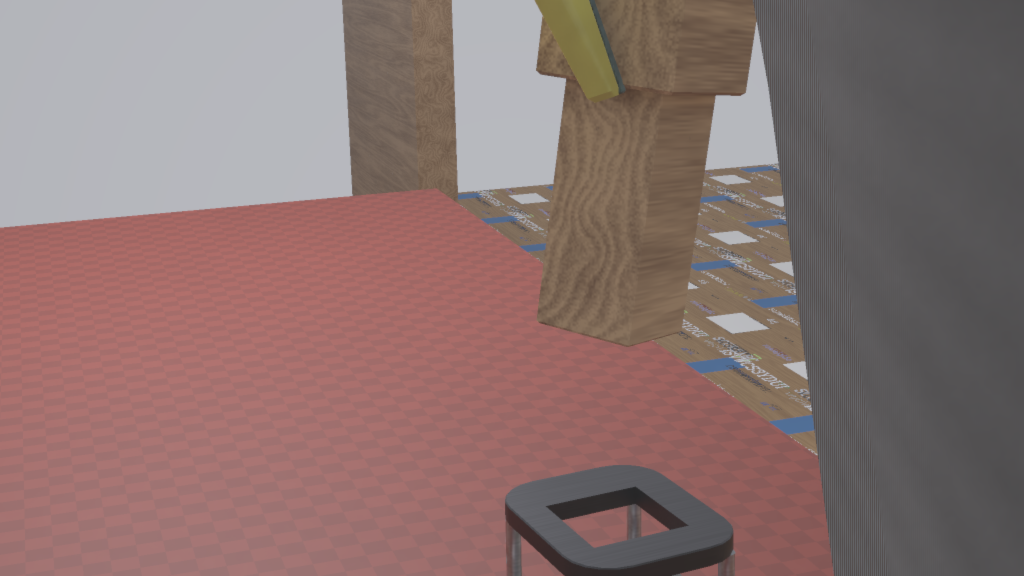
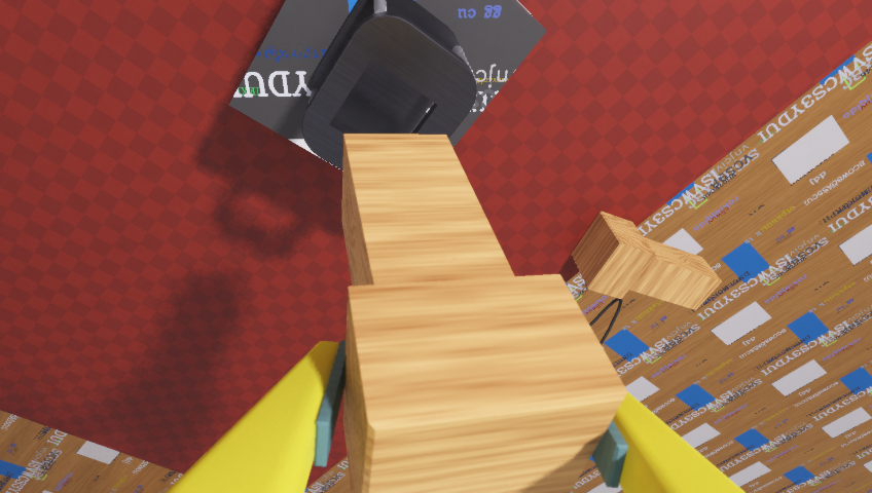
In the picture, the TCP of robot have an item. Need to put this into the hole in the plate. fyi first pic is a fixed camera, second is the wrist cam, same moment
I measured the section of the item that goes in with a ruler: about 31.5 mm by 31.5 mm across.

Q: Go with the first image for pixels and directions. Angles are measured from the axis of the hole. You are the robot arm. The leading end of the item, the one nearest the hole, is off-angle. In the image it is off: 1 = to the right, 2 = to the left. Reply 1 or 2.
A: 2
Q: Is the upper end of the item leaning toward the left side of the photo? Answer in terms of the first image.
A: No
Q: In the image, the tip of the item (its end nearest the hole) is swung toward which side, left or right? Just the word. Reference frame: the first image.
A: left
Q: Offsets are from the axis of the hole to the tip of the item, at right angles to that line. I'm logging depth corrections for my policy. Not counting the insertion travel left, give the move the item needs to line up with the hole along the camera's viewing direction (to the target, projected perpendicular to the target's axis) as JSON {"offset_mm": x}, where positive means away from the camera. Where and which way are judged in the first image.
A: {"offset_mm": -2.7}
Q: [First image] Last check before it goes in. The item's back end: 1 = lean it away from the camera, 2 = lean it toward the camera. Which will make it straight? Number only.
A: 2
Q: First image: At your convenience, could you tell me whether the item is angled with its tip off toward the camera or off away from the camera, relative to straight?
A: Toward
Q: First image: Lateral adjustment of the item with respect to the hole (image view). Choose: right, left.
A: Right
